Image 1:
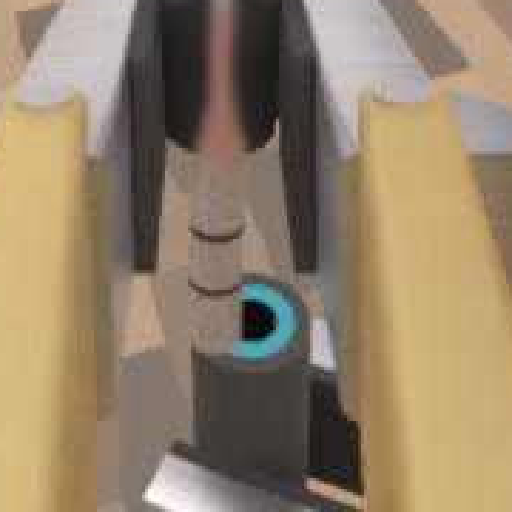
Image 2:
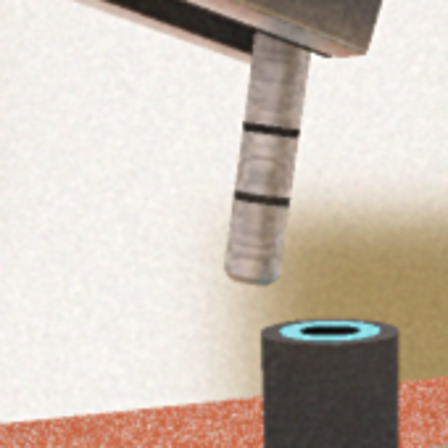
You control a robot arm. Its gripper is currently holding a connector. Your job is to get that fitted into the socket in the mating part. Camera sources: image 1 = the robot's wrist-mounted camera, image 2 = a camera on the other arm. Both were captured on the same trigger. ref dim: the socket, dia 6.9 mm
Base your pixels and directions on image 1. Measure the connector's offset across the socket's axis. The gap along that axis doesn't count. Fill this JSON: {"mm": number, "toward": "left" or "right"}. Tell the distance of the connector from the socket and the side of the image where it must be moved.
{"mm": 4.6, "toward": "right"}

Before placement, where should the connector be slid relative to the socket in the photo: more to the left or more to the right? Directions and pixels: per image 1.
It should be slid more to the right.

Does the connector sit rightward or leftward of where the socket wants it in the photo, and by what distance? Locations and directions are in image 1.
Leftward, 4.6 mm

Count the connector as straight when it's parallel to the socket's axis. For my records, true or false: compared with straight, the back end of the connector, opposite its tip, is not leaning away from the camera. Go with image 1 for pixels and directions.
False

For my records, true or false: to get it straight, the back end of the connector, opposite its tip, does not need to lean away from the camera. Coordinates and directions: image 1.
True

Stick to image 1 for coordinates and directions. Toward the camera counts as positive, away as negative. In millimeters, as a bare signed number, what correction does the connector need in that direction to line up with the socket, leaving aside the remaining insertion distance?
-7.7

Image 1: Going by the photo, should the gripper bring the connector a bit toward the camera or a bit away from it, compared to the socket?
A bit away from the camera, 7.7 mm.

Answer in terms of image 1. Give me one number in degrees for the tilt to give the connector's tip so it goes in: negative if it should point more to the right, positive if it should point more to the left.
-2°

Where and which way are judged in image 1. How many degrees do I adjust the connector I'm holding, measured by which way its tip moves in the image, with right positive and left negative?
2°
